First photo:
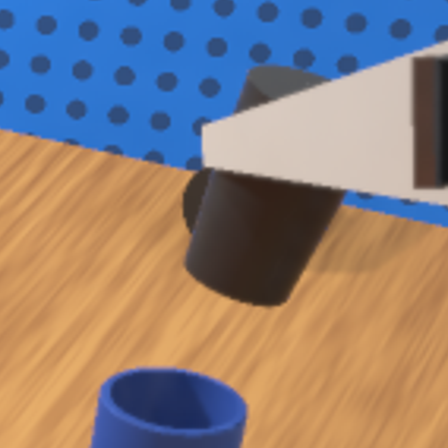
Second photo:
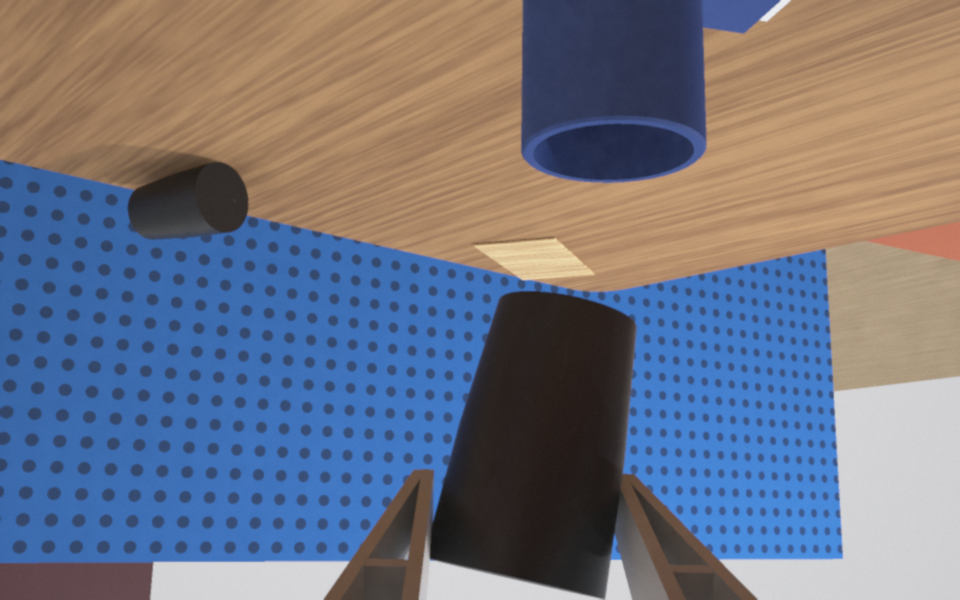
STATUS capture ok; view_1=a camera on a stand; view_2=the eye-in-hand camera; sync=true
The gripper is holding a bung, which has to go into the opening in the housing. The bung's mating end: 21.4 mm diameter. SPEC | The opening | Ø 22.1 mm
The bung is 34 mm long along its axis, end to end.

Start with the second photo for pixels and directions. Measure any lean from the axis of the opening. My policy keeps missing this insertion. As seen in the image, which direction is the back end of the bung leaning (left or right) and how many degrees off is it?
Left, 10.9 degrees

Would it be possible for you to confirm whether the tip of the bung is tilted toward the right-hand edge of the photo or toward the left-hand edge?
It is tilted toward the right-hand edge.

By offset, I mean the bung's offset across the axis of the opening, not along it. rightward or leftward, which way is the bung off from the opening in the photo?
leftward

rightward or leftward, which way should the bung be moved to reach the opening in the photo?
rightward

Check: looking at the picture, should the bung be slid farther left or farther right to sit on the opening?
Farther right

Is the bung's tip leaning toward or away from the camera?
It's leaning away from the camera.

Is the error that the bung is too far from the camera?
No

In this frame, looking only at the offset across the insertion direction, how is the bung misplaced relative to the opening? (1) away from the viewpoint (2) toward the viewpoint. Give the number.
2
